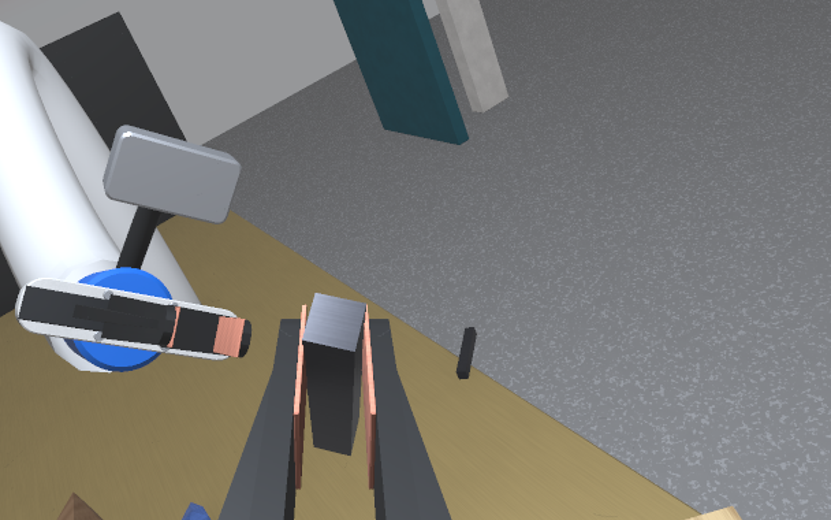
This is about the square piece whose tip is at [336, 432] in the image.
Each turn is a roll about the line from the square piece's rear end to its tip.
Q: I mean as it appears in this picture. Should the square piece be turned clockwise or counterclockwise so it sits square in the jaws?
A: counterclockwise
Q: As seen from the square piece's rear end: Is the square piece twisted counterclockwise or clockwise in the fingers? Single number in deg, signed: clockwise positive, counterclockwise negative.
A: 14
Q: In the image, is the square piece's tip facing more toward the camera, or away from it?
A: away
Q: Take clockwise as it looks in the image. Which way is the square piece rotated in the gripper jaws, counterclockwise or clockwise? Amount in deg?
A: clockwise, 14°
